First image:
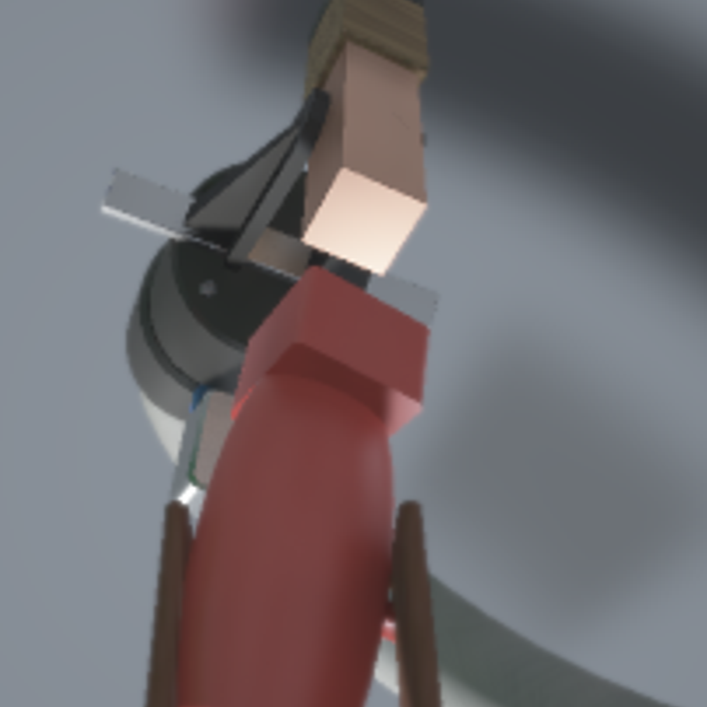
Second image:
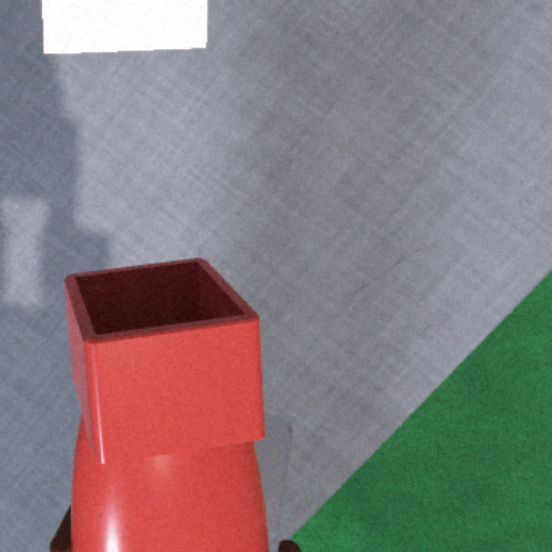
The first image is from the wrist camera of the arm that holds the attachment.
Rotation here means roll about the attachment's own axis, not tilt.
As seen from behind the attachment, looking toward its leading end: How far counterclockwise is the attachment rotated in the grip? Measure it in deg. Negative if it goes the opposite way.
-29
